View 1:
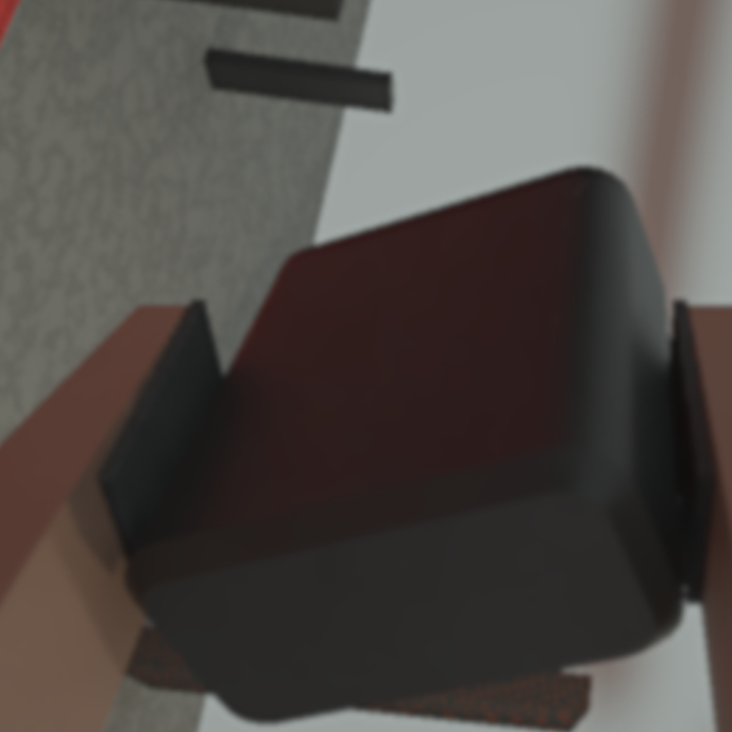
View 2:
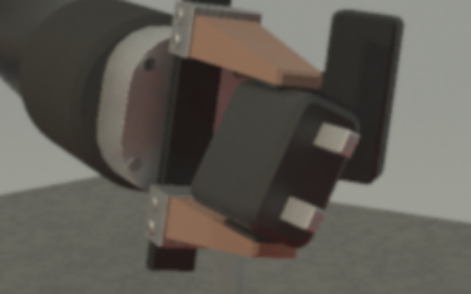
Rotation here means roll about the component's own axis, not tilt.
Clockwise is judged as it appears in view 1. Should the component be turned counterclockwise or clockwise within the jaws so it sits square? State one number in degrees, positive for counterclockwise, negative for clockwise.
-19
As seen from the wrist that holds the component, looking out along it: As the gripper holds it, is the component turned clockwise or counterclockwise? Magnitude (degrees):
Counterclockwise, 19°
